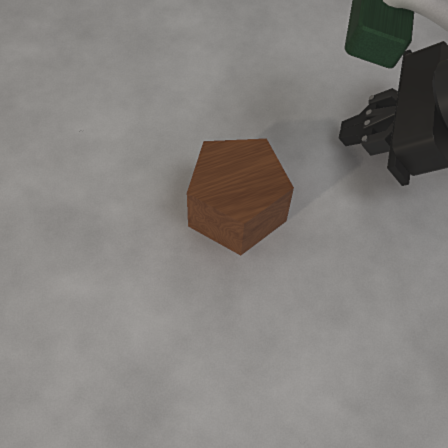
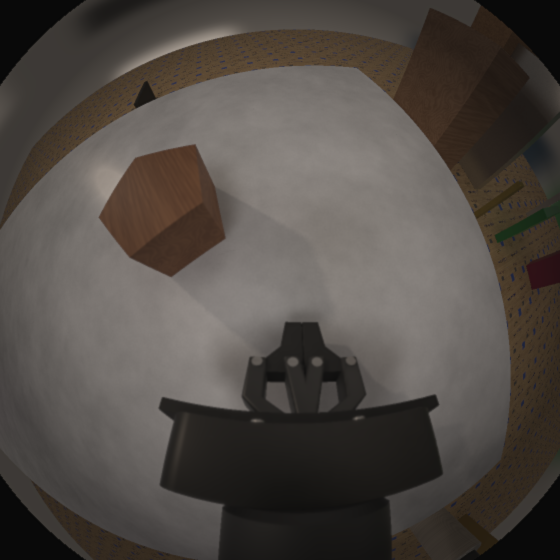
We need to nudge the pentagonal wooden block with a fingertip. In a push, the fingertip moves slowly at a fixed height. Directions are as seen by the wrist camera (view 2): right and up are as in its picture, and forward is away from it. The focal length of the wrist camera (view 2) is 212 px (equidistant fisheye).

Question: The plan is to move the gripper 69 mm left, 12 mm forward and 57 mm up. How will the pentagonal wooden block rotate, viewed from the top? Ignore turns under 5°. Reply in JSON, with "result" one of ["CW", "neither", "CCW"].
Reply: {"result": "neither"}
